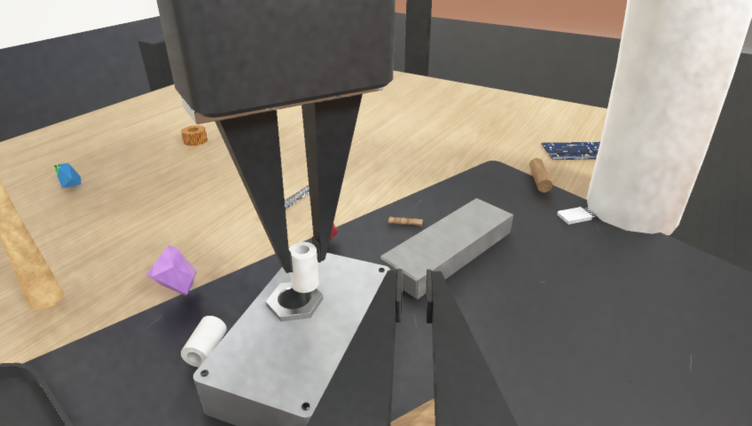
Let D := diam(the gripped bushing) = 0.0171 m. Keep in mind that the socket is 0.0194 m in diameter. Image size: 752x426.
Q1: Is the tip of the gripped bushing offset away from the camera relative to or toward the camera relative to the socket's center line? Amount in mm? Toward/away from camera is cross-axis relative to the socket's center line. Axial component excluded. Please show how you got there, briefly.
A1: Leading end at (305, 283), socket at (294, 297)
Gap along the axis ≈ 1.2 mm
Pushed straight in, it lands at (305, 285)
Its miss has a component of 10.5 px away from the camera
Scale that way ≈ 1.07 px/mm
Offset = 10.5 / 1.07 = 9.8 mm
So: Away, 9.8 mm
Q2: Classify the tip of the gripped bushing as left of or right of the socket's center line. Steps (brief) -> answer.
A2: Leading end at (305, 283), socket at (294, 297)
Gap along the axis ≈ 1.2 mm
Pushed straight in, it lands at (305, 285)
Its miss has a component of 12.3 px right
Scale that way ≈ 1.63 px/mm
Offset = 12.3 / 1.63 = 7.5 mm
So: Right
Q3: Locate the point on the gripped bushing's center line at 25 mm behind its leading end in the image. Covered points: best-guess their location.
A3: (302, 251)
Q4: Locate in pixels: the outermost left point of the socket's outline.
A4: (278, 299)
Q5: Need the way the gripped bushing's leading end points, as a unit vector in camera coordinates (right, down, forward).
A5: [-0.01, 0.84, 0.54]
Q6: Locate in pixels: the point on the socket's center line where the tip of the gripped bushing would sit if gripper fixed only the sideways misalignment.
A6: (294, 295)
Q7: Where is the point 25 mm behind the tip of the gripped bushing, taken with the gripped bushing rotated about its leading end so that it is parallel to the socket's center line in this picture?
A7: (301, 252)
